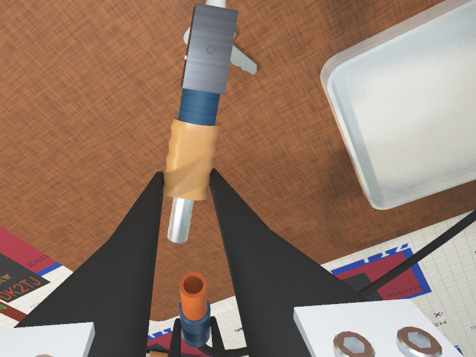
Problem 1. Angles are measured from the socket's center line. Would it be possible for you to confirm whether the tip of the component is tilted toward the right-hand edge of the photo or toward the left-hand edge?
It is tilted toward the left-hand edge.
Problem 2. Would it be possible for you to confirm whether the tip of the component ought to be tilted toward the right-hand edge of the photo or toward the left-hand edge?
It ought to be tilted toward the right-hand edge.
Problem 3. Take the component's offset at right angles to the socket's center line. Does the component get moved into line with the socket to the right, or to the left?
right
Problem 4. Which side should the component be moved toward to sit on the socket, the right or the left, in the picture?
right
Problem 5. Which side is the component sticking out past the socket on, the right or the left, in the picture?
left
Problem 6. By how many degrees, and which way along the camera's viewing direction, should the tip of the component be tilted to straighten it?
23° away from the camera
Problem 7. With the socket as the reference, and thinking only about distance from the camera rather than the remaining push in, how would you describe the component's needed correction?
Closer to the camera
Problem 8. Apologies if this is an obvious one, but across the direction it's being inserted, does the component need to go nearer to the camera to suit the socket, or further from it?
nearer
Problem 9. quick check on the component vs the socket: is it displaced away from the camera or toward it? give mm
away from the camera, 1.8 mm
